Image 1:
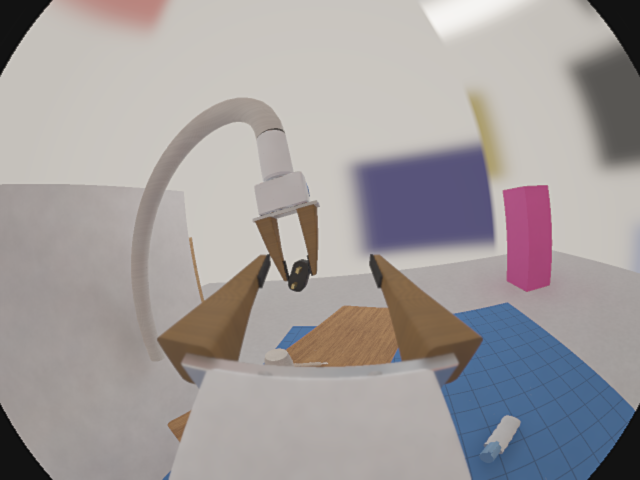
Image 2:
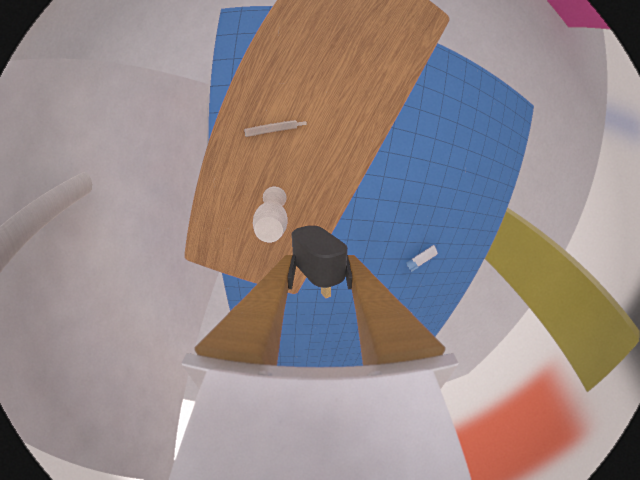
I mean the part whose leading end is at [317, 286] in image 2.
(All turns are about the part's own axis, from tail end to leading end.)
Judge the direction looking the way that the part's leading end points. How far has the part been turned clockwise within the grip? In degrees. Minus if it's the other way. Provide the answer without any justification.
-31
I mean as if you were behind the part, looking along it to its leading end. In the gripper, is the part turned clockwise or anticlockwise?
anticlockwise
